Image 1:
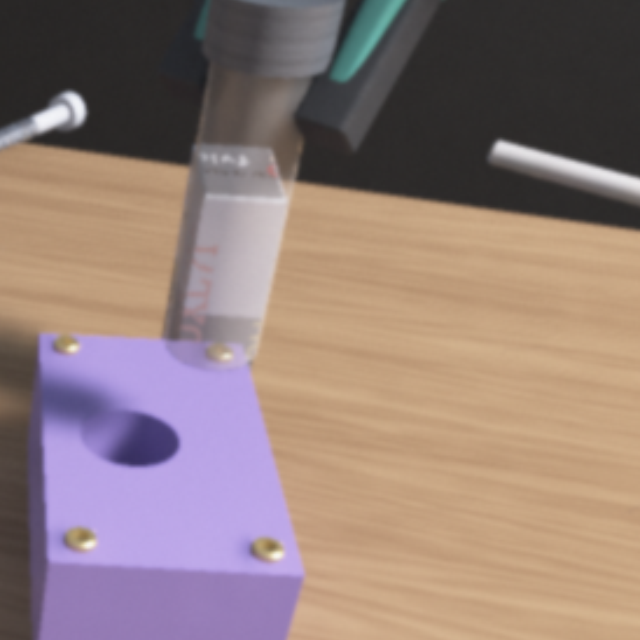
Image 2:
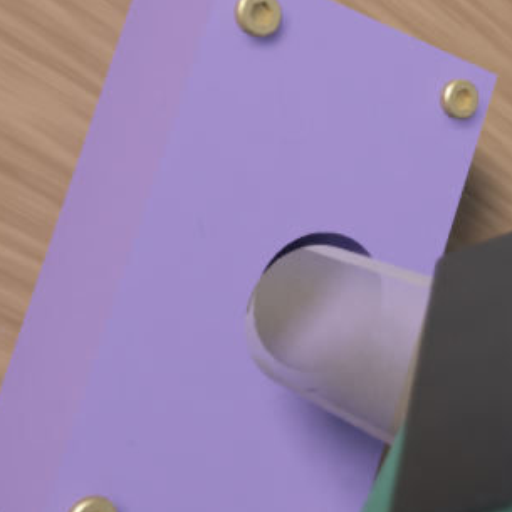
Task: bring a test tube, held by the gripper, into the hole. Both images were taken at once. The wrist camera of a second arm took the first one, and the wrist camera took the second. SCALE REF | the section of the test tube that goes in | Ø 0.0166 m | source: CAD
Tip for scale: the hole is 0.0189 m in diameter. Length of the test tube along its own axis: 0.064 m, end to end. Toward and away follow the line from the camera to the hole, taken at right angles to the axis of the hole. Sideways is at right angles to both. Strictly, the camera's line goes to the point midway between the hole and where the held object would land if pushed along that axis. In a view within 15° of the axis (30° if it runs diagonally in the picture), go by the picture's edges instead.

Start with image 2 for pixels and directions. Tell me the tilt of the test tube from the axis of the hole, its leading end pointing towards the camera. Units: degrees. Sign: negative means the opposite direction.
0
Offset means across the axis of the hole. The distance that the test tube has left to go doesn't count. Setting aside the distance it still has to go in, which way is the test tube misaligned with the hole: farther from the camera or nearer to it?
Nearer
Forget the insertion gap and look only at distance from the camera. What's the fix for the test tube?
Move it away from the camera.
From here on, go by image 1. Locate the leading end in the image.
(209, 350)
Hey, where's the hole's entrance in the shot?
(130, 437)
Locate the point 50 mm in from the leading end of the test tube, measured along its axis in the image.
(262, 76)
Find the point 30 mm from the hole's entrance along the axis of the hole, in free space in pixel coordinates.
(152, 297)
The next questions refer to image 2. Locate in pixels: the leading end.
(310, 316)
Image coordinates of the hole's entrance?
(320, 302)
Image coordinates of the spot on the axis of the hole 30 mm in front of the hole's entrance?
(444, 349)
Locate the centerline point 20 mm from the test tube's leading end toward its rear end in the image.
(401, 354)
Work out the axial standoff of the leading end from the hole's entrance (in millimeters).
20 mm
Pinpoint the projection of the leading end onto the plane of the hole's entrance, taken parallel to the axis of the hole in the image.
(238, 286)
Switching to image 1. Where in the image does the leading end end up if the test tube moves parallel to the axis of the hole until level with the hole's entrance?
(191, 439)
